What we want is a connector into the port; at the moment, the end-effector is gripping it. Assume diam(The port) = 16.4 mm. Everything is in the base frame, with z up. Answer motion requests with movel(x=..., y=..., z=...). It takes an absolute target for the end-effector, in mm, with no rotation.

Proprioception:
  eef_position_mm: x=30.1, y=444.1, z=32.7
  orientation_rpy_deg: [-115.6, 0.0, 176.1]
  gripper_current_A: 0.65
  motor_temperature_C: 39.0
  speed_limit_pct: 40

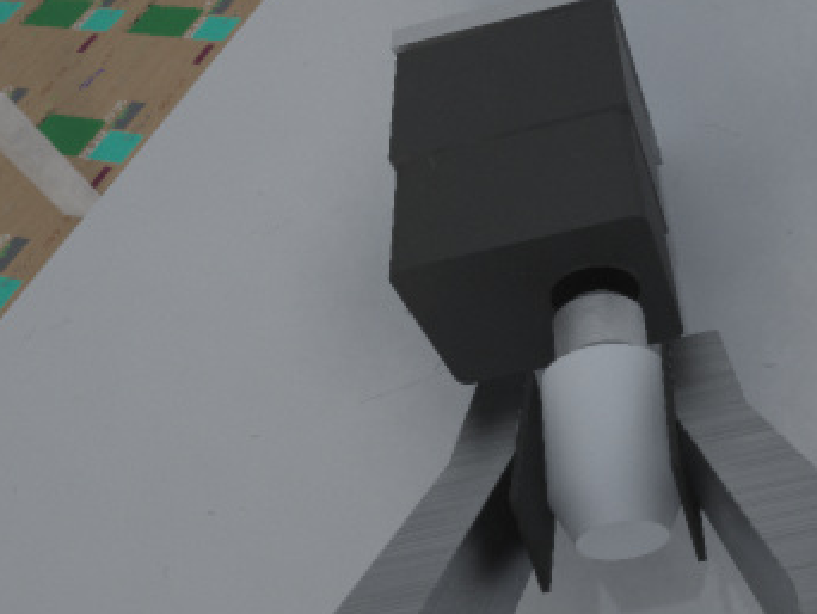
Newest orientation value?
[-115.6, 0.0, 176.1]
